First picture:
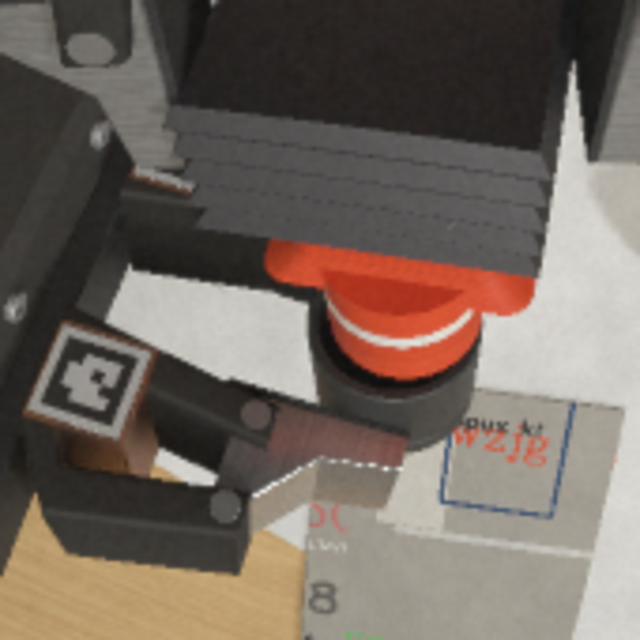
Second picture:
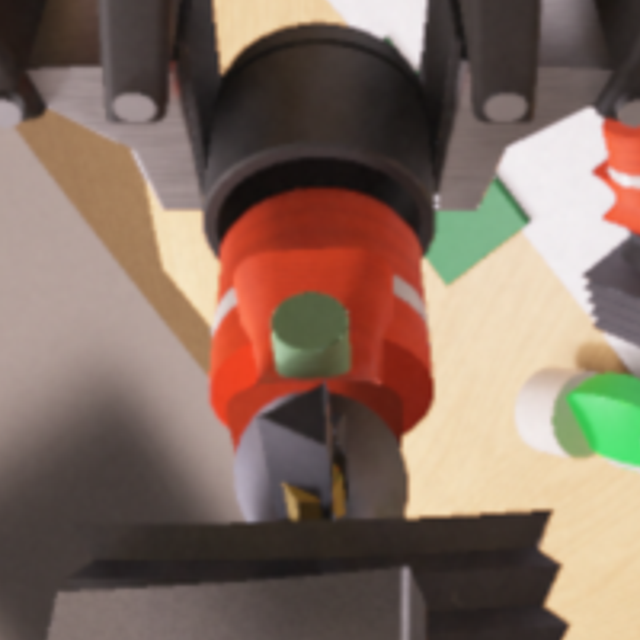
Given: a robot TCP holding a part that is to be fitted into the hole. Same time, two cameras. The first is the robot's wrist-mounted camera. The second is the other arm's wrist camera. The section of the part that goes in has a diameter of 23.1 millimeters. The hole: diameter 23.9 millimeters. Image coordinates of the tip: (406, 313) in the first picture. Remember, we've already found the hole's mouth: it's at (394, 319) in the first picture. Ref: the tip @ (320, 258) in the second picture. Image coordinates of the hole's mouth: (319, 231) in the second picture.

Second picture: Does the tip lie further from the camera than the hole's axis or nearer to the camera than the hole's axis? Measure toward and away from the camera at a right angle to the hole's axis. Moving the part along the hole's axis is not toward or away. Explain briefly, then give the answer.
The second picture: tip at (320, 258), hole at (319, 231)
The first picture: tip at (406, 313), hole at (394, 319)
Let g be the gap along the axis, d the offset away from the second picture's camera, and s the offset to the right in the second picture
s ≈ 0.2 mm
In the second picture it looks 3.2 mm out along the axis: 0.74 g + 0.67 d = 3.2
In the first picture it looks 1.8 mm across the axis (right is positive): 0.96 d + 0.27 s = 1.8
Solving: g = 2.7 mm, d = 1.8 mm
=> Further

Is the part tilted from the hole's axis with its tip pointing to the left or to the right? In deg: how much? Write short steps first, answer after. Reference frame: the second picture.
Tip at (320, 258)
30 mm back along its center line: (323, 489)
If it were straight, that would be at (318, 496)
The difference has a component of 4.9 px to the right
At about 10.41 px/mm, that's 4.9 / 10.41 = 0.5 mm
Its rear end leans asin(0.5 / 30) = 1° that way, so its tip points to the left
=> 1° left

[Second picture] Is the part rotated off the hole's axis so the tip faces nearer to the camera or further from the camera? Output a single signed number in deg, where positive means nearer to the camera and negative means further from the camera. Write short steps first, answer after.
If it were straight, the part would be seen about 50° from end-on
It's seen about 47° from end-on
Its rear end leans 50 - 47 = 3° nearer to the camera, so its tip points further from the camera
=> -3
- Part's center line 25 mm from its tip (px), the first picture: (400, 219)
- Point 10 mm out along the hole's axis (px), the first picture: (394, 287)
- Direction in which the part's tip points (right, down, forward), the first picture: [0.03, 0.51, 0.86]
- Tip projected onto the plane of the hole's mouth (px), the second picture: (320, 241)
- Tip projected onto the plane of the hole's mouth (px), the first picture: (406, 321)

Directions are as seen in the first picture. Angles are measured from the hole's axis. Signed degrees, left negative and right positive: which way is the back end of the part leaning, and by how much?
-2°

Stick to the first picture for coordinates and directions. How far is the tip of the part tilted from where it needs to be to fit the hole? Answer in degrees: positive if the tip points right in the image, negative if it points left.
+2°
